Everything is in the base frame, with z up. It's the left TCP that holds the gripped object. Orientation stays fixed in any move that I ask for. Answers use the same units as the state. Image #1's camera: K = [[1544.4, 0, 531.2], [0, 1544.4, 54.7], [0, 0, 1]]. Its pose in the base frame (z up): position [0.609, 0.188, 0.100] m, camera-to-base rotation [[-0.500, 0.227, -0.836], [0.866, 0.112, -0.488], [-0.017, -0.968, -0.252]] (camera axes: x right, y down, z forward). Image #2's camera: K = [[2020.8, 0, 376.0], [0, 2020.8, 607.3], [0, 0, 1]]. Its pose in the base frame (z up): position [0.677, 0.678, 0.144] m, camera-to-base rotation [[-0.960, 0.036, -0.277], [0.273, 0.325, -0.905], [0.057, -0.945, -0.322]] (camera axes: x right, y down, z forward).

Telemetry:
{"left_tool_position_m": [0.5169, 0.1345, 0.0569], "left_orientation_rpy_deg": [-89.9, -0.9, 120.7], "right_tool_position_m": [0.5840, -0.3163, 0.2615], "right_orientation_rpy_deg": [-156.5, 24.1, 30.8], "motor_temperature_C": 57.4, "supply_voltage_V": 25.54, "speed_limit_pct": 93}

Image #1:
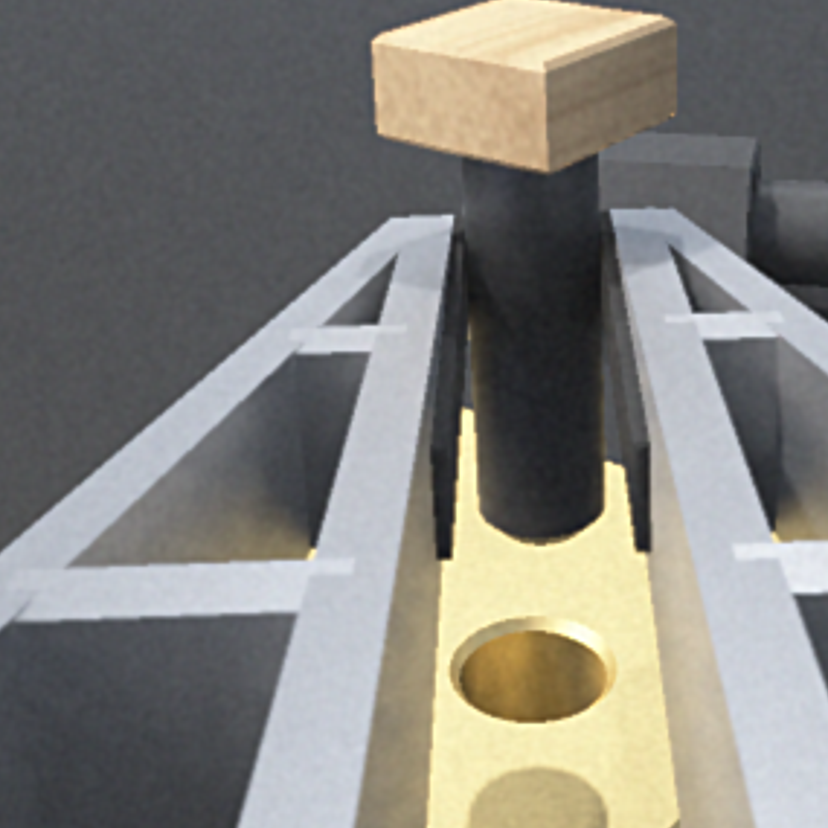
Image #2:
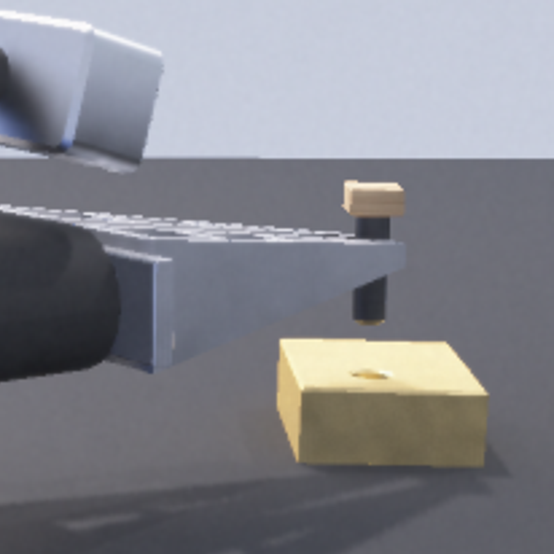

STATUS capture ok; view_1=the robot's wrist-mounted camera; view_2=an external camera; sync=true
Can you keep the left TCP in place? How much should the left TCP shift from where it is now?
[0.0000, 0.0000, 0.0000]
